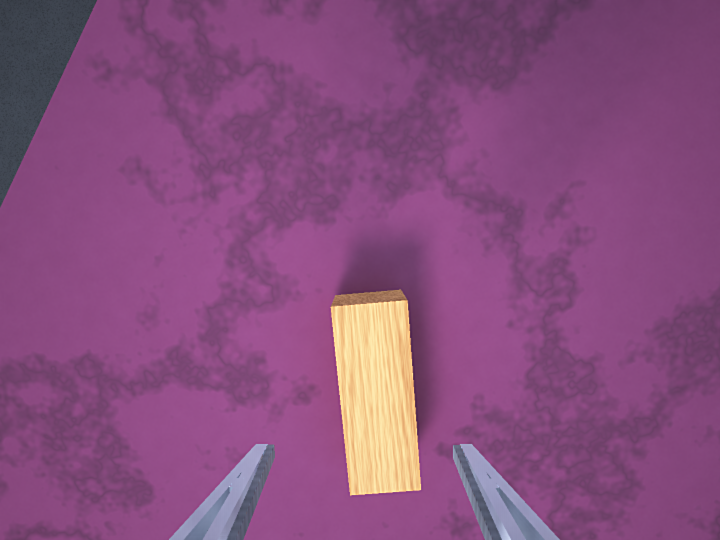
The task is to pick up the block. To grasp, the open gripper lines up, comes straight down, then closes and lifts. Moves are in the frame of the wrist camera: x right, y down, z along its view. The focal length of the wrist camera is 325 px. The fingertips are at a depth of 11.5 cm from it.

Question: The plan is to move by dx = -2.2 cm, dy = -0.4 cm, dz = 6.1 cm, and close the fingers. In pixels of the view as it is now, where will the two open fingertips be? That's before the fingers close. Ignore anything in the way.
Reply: (264, 380) and (380, 380)

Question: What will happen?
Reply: A finger hits the block on the way in.

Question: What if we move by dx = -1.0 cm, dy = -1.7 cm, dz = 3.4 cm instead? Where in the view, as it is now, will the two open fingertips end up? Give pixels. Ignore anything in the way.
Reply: (272, 371) and (409, 371)

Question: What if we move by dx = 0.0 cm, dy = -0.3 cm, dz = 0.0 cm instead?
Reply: (275, 442) and (452, 442)
